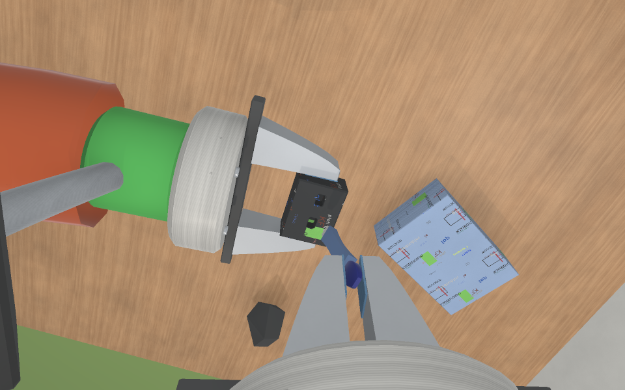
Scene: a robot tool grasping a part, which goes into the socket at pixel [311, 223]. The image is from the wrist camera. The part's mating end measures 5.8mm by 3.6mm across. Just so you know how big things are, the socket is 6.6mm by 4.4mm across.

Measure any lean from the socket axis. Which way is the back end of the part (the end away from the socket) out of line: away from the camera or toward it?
Toward it

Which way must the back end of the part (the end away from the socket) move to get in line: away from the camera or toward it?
Away from the camera

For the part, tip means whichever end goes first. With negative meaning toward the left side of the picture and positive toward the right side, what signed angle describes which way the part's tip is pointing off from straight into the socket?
-7°

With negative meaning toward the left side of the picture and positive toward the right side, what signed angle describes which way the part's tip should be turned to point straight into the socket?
+7°

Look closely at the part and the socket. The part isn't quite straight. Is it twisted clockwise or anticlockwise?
clockwise

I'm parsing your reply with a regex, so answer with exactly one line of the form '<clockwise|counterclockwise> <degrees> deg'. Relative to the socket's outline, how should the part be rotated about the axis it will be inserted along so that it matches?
counterclockwise 16 deg

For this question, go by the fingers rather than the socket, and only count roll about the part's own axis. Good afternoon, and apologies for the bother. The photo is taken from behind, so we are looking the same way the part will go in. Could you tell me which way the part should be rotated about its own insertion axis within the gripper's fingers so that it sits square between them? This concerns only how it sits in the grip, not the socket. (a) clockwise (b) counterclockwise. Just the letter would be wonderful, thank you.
b

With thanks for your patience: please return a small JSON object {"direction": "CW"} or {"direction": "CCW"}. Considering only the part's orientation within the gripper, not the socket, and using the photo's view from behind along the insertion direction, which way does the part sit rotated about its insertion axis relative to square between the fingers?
{"direction": "CW"}

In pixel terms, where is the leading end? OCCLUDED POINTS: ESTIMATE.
x=326, y=230

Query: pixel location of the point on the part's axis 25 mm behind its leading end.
x=336, y=247

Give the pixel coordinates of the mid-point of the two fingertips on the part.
x=350, y=266

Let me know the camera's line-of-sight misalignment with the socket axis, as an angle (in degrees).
32

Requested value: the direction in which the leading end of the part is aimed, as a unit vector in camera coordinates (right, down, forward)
[-0.13, -0.20, 0.97]

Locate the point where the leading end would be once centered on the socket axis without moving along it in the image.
x=312, y=233

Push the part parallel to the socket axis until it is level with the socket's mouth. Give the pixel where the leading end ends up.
x=325, y=220
